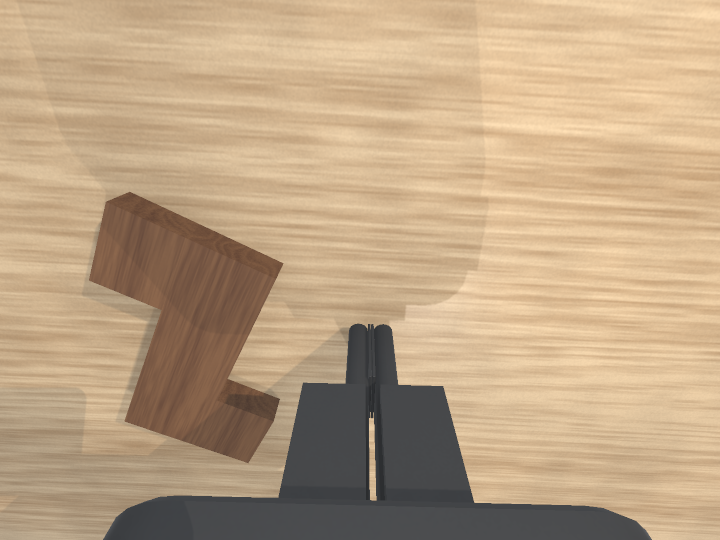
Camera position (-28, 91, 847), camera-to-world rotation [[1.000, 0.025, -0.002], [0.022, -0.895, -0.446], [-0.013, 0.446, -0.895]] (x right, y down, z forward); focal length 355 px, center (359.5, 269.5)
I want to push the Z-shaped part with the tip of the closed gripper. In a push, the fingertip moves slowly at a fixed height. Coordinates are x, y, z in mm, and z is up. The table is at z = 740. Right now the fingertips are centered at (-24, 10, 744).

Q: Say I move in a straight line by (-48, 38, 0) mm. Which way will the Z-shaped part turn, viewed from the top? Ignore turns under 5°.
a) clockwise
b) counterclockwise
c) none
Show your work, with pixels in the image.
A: The push goes from (370, 343) to (220, 241).
In the image, it goes mostly left.
The center of mass is at (198, 348).
The push's line passes above the center of mass.
Pushing left, above the center of mass, turns it counterclockwise.
Answer: b
